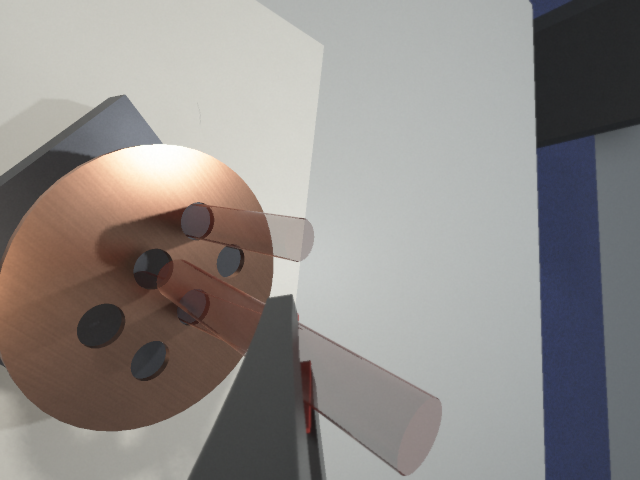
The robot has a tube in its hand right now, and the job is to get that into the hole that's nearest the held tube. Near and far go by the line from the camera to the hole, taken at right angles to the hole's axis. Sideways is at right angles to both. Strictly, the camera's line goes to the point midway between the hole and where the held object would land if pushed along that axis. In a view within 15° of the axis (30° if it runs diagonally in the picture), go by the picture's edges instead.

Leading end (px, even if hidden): (175, 278)
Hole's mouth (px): (154, 269)
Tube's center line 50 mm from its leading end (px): (249, 325)
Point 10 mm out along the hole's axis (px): (167, 273)
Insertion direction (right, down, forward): [-0.79, -0.14, 0.60]
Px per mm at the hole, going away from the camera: 2.3
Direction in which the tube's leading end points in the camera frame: [-0.69, -0.21, 0.69]
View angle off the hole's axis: 31°
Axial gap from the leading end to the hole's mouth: 13.9 mm
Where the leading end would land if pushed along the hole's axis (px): (156, 271)
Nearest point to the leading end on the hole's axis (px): (173, 275)

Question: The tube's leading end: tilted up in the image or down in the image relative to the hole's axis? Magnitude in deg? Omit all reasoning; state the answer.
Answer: Up, 7°

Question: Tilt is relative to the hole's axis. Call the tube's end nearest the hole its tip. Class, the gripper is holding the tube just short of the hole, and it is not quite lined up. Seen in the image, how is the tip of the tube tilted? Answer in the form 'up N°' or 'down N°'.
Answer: up 7°

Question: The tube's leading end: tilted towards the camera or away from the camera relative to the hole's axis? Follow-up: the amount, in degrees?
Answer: Away, 5°

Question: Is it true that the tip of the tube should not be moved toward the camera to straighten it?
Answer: No

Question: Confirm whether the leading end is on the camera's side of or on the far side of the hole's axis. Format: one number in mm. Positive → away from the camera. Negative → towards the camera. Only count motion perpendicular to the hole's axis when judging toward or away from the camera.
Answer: +1.4

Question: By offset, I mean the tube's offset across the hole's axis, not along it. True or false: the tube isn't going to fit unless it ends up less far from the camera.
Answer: True
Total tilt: 8°
